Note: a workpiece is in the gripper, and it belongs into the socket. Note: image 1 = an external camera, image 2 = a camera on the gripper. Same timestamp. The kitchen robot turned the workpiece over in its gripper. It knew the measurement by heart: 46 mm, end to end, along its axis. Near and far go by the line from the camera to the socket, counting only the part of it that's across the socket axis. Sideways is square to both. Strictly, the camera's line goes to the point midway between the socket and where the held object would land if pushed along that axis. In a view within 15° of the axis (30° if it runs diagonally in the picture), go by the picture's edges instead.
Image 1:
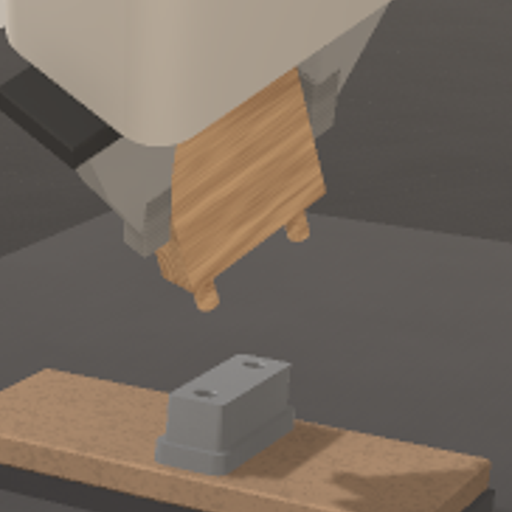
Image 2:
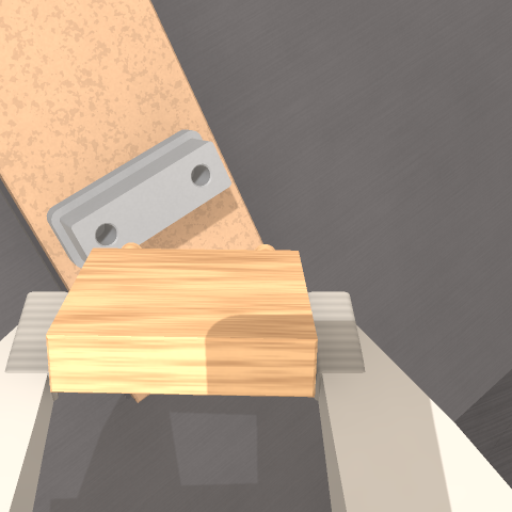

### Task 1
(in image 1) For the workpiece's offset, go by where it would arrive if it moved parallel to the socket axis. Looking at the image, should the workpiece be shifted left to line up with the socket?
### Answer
Yes
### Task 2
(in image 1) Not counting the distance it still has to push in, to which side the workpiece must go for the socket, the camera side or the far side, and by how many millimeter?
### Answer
To the far side, 5.3 mm.
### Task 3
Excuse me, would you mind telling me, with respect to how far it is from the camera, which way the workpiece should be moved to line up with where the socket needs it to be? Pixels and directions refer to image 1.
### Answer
Farther from the camera
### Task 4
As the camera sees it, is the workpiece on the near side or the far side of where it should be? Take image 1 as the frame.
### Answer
the near side
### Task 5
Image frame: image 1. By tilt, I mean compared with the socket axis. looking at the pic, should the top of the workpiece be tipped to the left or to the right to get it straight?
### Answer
right
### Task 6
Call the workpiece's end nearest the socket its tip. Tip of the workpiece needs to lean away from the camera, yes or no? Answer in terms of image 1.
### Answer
No
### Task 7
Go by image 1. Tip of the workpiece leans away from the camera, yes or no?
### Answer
Yes
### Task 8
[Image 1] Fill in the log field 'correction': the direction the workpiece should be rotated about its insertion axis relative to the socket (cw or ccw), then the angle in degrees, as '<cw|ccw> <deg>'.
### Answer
ccw 25
